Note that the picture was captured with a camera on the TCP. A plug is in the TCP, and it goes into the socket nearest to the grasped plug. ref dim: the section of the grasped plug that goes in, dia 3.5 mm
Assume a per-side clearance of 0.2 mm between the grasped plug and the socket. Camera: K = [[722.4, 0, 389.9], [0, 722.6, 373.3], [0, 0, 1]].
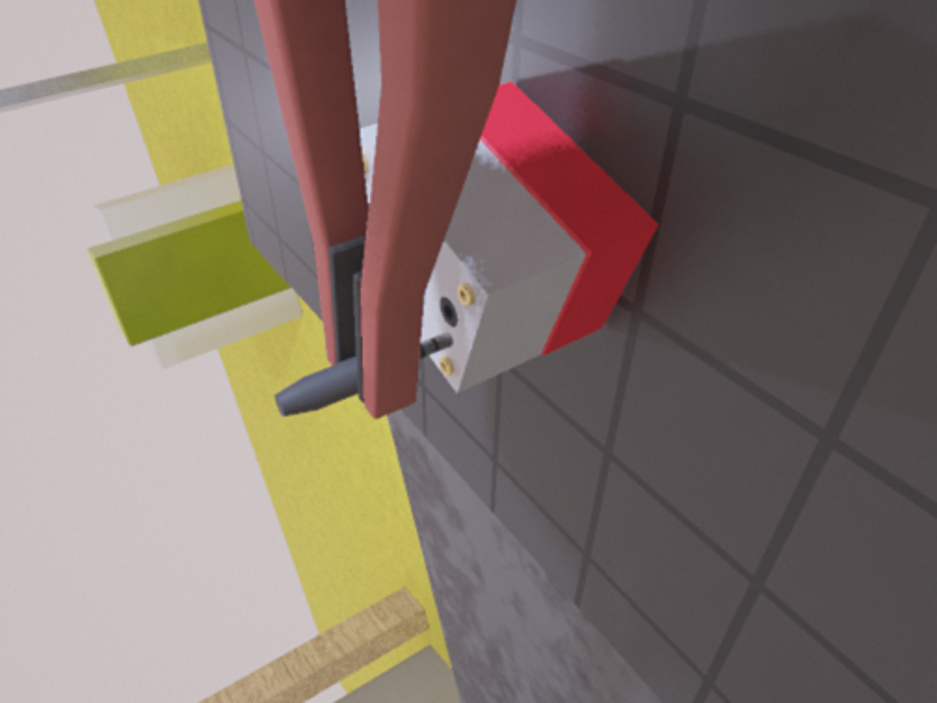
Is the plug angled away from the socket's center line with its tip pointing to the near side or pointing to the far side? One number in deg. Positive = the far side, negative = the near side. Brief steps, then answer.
Tip at (450, 338)
30 mm back along its center line: (330, 385)
If it were straight, that would be at (332, 389)
The difference has a component of 0.1 px to the far side
At about 1.29 px/mm, that's 0.1 / 1.29 = 0.1 mm
Its tail end leans asin(0.1 / 30) = 0° that way
Final answer: 0
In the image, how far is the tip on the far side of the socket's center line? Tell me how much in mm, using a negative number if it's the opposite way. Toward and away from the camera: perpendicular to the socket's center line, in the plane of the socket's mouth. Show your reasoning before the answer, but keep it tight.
Tip at (450, 338), socket at (448, 311)
Gap along the axis ≈ 5.0 mm
Pushed straight in, it lands at (468, 330)
Its miss has a component of 11.5 px to the near side
Scale that way ≈ 1.98 px/mm
Offset = 11.5 / 1.98 = 5.8 mm
Final answer: -5.8
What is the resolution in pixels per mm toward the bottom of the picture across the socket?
4.3
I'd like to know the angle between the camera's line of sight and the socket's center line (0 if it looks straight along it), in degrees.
63
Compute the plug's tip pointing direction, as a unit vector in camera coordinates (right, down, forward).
[0.87, -0.35, 0.35]
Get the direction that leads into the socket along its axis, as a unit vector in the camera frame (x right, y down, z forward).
[0.86, -0.38, 0.35]
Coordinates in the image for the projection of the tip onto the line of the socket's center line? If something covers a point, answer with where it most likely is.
(430, 319)
